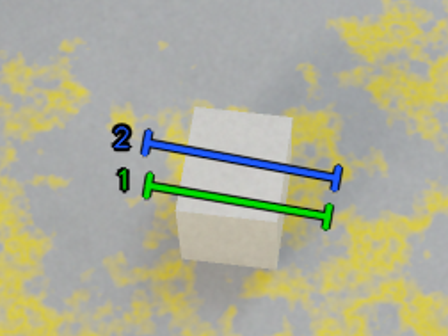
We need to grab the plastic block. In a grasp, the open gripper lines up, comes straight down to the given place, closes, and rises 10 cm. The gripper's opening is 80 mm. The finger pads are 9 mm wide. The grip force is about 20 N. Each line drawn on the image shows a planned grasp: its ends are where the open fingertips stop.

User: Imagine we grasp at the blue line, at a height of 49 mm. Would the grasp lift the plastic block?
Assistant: No
